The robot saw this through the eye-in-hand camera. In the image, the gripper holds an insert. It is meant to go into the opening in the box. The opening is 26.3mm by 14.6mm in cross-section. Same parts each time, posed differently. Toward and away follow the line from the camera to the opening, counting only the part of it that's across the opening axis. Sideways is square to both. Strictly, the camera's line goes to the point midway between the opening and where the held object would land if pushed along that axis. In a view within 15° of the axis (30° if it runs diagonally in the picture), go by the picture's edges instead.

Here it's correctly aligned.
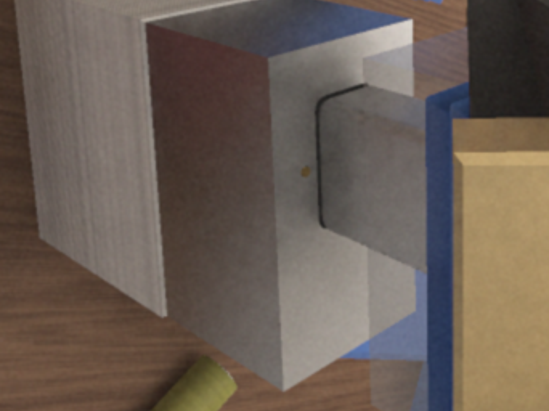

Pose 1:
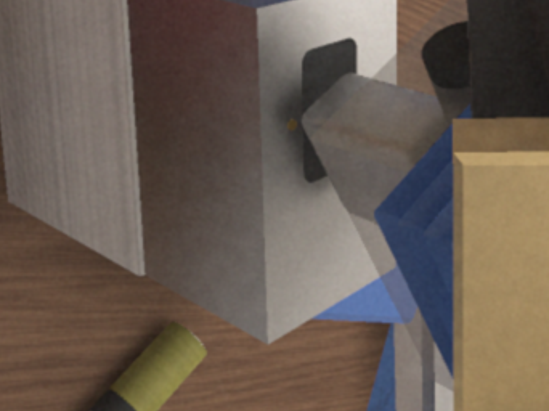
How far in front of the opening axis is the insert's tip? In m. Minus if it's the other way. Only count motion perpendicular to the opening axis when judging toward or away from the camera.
-0.0028
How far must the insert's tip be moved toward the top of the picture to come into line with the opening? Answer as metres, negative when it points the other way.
0.0049
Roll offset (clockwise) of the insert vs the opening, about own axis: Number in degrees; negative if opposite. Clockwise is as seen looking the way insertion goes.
-26
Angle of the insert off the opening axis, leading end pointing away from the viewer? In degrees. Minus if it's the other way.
3
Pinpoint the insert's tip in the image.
(347, 142)
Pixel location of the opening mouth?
(330, 109)

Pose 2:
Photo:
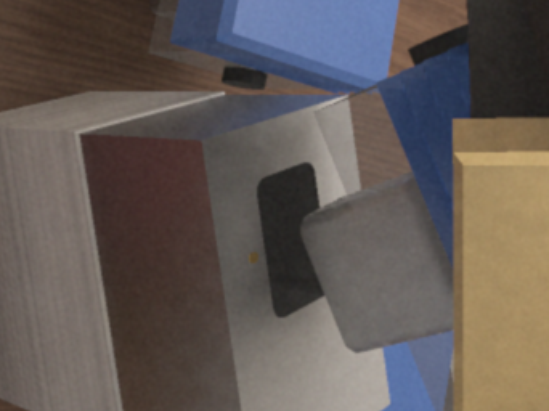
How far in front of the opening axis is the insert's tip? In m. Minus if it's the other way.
-0.0069
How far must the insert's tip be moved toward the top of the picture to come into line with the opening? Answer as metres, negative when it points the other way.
0.0048
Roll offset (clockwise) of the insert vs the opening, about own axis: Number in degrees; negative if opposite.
-2
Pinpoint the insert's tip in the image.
(345, 274)
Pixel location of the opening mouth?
(294, 238)

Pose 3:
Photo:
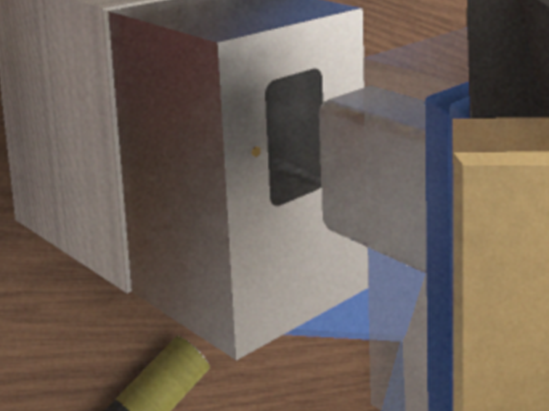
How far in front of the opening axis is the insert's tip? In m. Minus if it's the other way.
0.0000
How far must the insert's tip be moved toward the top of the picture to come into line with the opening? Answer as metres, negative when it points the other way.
0.0000
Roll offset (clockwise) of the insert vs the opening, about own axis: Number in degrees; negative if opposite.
0
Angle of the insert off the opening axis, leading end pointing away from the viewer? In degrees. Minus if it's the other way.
0
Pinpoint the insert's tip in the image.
(347, 155)
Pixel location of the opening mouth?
(296, 136)
